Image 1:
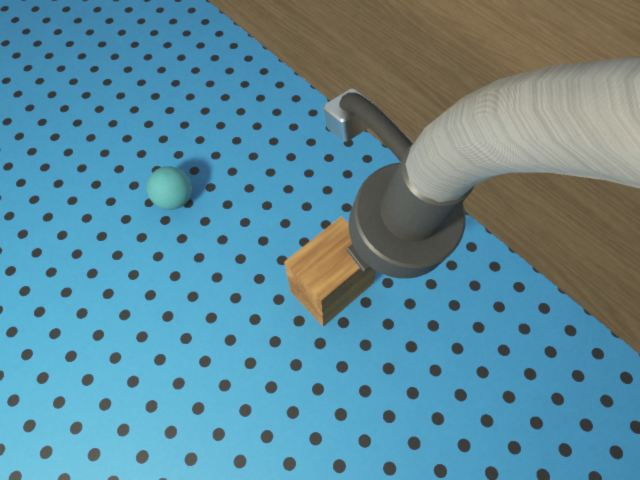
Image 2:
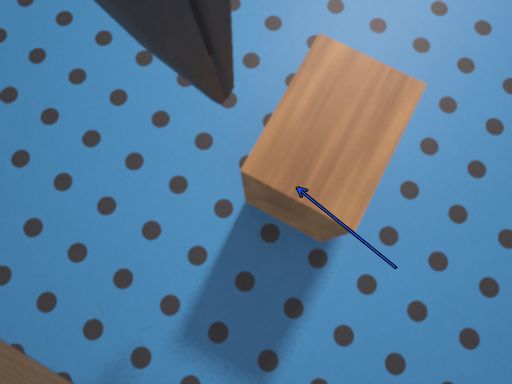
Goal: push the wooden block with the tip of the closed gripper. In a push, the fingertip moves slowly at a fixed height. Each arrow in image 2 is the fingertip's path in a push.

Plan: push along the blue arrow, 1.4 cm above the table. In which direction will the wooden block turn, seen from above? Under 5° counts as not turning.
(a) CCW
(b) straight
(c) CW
c
